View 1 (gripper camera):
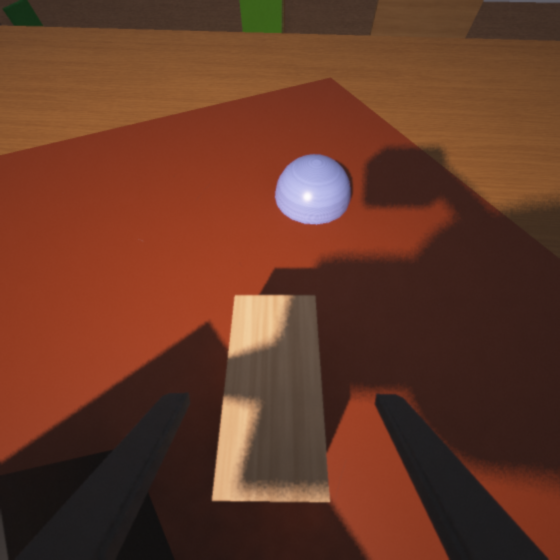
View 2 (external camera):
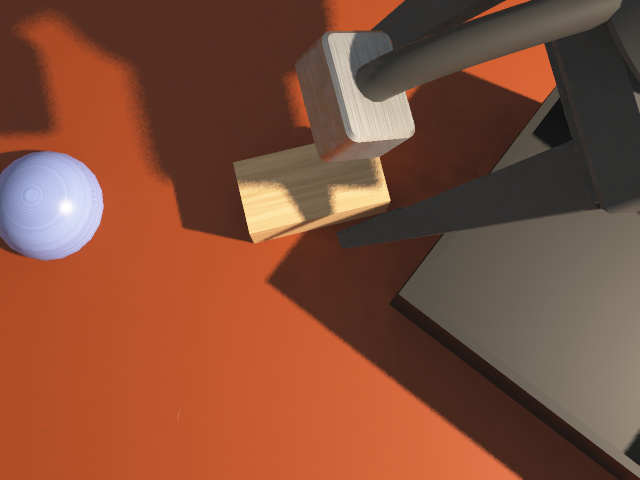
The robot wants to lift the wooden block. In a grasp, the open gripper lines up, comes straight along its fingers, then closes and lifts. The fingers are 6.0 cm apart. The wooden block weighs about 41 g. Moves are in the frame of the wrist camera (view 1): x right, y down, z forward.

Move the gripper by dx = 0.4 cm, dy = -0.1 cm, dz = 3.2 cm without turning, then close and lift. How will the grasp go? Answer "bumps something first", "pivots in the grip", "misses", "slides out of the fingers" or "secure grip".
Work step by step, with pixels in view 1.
Open fingertips: [225, 360] and [355, 360]
Their height above the table: 0.8 cm
Way in: clear.
The fingers overlap it by 3.3 cm from their tips.
Width at the pads: 3.4 cm
Once gripped, the pads press on it head-on.
Weight: about 41 g
Center of mass: [274, 383]
The pads can hold that.
Answer: secure grip

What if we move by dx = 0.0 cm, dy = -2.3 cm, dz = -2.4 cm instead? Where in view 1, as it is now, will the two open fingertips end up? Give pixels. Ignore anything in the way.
[149, 346] and [417, 347]

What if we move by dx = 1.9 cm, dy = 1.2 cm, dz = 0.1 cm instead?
[247, 432] and [431, 433]
